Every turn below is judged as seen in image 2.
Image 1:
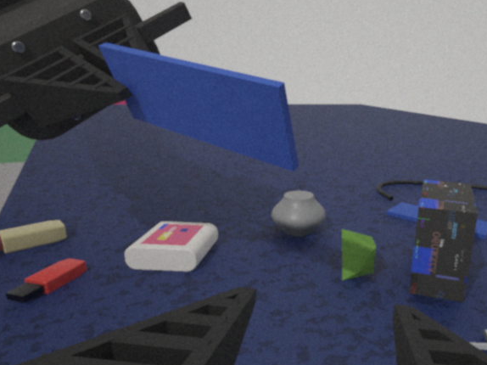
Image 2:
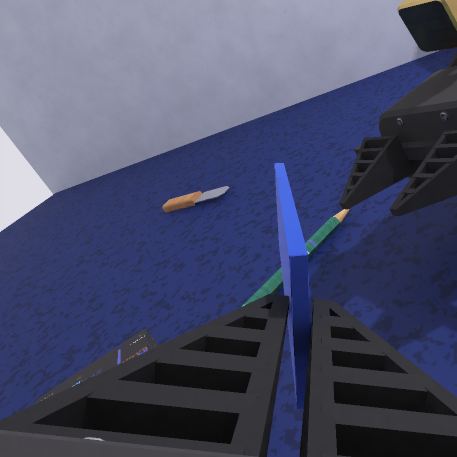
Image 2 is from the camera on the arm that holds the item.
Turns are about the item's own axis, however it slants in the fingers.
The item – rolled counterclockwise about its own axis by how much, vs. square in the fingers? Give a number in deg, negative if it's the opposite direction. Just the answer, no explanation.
9
